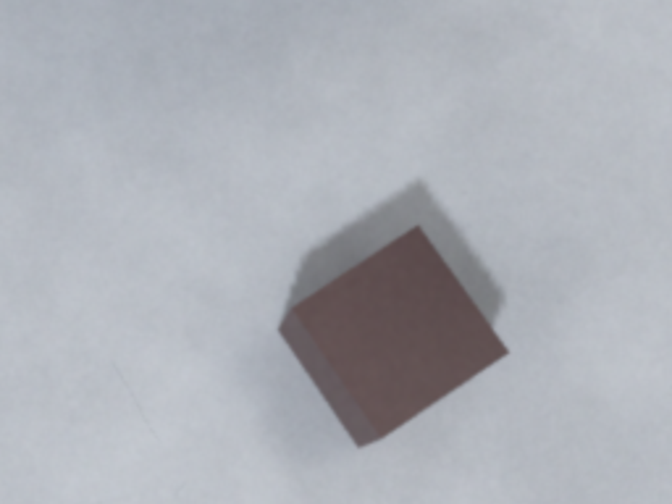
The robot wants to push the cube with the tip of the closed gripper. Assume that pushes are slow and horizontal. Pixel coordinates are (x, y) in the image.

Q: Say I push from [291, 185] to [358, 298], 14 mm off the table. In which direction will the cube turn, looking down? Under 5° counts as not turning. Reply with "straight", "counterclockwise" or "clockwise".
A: straight
